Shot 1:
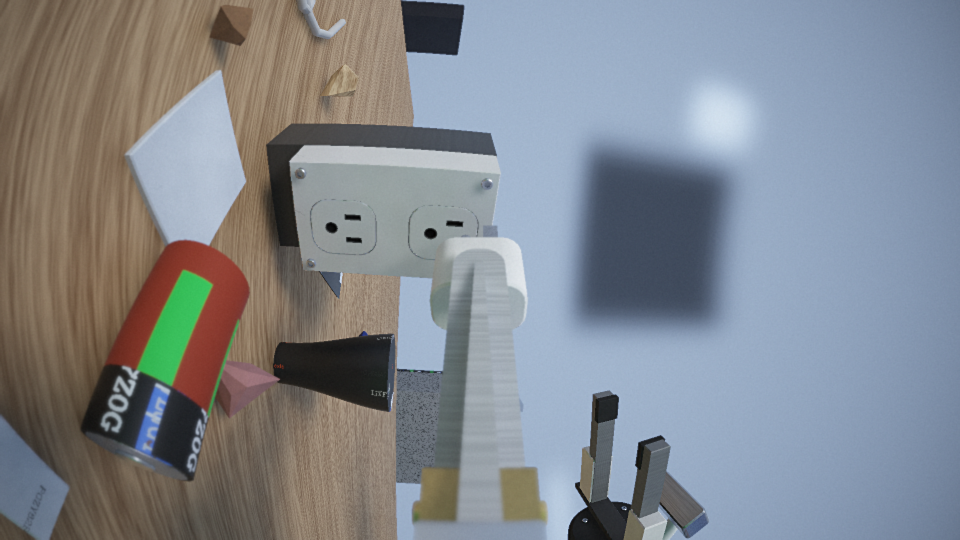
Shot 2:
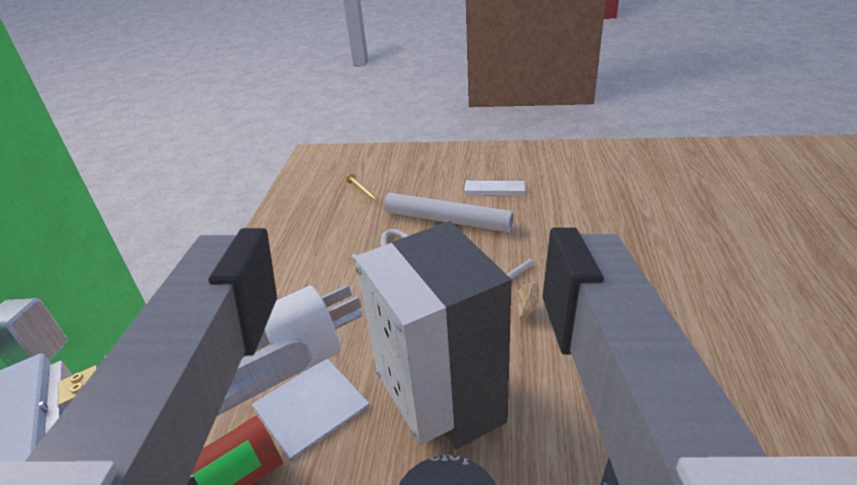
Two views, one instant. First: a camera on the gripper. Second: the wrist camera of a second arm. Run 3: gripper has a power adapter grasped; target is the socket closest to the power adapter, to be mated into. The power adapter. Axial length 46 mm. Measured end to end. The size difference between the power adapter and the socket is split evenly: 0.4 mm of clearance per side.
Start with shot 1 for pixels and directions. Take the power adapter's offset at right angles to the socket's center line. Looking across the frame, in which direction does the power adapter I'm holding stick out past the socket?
To the right.
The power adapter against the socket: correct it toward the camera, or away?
away
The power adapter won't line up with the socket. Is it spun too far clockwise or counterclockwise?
It's spun 7.1° too far counterclockwise.
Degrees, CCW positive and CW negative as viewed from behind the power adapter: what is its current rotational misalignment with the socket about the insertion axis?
7.1°
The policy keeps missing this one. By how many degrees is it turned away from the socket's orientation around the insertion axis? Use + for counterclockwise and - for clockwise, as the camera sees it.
7.1°
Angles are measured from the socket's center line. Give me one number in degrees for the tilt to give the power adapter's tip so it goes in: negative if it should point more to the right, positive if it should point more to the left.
+3.2°
